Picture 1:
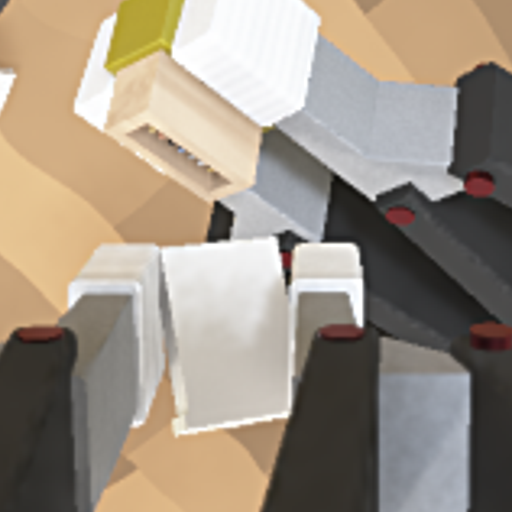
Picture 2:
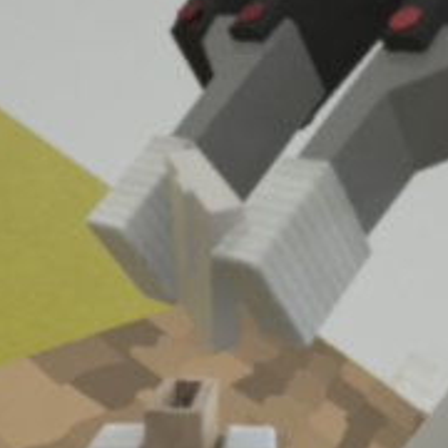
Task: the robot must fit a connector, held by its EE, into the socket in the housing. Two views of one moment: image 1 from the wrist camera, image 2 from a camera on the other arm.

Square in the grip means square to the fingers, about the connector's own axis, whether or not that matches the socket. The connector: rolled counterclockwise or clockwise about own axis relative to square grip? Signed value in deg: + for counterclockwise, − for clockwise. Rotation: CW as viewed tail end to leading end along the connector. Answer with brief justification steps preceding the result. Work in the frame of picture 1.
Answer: Across its leading end, its midline runs from [155, 251] to [269, 240]
Square in the fingers, that would run from [153, 258] to [274, 233]
So it's rolled about 25° clockwise
So: -25
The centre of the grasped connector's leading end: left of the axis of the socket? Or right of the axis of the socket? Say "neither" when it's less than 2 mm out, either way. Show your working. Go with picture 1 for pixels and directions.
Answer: Leading end at [213, 246], socket at [179, 159]
Gap along the axis ≈ 13.2 mm
Pushed straight in, it lands at [227, 167]
Its miss has a component of 48.1 px right
Scale that way ≈ 6.99 px/mm
Offset = 48.1 / 6.99 = 6.9 mm
So: right
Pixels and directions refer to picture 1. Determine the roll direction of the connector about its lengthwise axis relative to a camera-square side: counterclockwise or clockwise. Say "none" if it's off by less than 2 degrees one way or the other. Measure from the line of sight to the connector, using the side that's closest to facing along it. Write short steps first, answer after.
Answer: Across its leading end, its midline runs from [155, 251] to [269, 240]
Square to the camera, that would run from [152, 257] to [274, 234]
So it's rolled about 22° clockwise
So: clockwise
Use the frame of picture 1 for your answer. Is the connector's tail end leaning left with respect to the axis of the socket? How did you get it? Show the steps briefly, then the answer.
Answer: Leading end at [213, 246]
20 mm back along its center line: [240, 389]
If it were straight, that would be at [191, 379]
The difference has a component of 52.0 px right
At about 7.62 px/mm, that's 52.0 / 7.62 = 6.8 mm
Its tail end leans asin(6.8 / 20) = 20° that way, so its leading end points left
So: no
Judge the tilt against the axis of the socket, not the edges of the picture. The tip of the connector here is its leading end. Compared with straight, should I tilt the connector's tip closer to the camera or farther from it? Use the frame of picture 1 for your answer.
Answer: Farther from the camera.
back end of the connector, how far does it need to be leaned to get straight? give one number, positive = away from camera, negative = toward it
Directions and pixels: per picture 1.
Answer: -15°
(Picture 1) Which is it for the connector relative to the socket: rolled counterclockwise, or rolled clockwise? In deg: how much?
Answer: counterclockwise, 27 degrees
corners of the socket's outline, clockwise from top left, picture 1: [124, 134], [147, 123], [233, 183], [209, 192]
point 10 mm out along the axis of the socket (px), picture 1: [168, 218]
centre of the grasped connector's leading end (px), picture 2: [206, 321]
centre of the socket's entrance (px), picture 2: [182, 393]
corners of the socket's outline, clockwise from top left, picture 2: [175, 379], [203, 380], [190, 408], [159, 407]
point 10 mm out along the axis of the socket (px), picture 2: [182, 333]
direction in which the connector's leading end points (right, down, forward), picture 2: [-0.03, 0.76, 0.65]
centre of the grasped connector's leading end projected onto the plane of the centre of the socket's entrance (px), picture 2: [206, 402]
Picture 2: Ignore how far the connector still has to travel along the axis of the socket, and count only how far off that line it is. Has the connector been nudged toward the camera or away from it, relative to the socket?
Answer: Toward it
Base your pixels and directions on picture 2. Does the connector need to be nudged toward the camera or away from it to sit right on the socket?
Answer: Away from it
